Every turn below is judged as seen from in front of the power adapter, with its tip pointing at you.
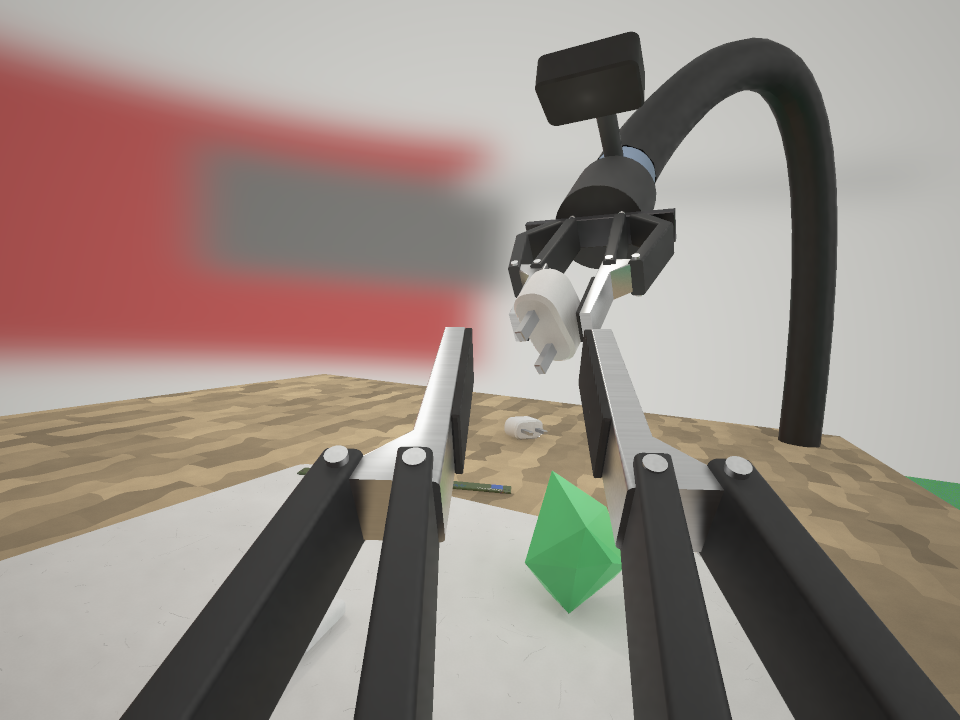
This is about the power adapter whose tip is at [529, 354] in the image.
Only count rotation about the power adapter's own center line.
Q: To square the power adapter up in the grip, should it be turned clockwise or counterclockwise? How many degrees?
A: clockwise, 14.3°
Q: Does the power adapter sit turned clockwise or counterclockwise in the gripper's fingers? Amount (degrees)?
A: counterclockwise, 14.3°
